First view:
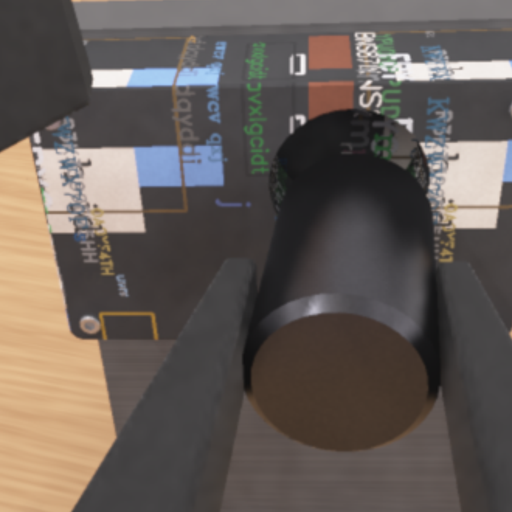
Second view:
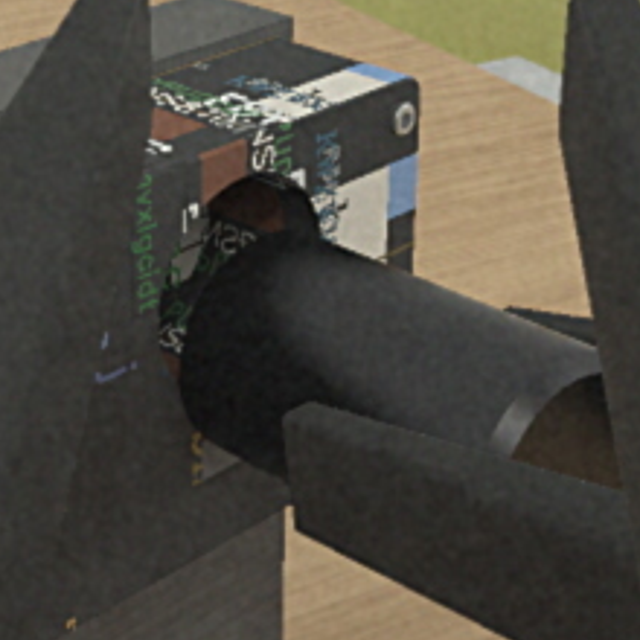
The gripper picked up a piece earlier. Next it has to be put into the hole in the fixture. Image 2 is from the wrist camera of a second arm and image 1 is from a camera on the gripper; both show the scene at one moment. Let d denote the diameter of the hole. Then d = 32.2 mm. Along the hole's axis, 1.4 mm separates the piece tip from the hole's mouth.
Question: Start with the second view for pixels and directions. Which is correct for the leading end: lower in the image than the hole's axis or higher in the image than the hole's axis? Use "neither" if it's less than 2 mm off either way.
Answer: lower

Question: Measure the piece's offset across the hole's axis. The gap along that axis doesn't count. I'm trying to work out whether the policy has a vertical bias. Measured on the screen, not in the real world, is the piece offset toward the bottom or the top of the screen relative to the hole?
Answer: Bottom

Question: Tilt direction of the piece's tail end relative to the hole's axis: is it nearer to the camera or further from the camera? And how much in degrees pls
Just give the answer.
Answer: 6° nearer

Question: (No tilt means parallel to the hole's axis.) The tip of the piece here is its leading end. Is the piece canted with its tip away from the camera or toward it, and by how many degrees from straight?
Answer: Tip away from the camera, 6°

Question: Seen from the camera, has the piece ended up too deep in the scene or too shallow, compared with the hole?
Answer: Too deep

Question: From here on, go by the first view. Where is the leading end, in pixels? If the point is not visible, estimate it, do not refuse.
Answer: (355, 221)

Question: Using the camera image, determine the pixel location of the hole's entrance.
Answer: (348, 184)

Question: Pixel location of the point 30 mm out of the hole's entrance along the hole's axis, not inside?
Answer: (354, 266)

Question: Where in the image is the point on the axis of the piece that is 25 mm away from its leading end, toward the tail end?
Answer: (348, 285)

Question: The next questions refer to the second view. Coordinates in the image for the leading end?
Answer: (258, 336)

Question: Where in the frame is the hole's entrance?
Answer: (243, 286)

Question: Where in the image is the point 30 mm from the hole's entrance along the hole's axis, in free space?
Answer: (418, 360)

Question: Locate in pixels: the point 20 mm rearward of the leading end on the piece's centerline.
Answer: (361, 385)

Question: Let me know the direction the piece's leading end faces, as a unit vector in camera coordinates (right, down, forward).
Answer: [-0.63, -0.24, 0.74]

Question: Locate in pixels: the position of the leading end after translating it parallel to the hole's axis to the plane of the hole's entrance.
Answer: (250, 332)

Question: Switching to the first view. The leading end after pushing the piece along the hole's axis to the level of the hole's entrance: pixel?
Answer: (354, 217)
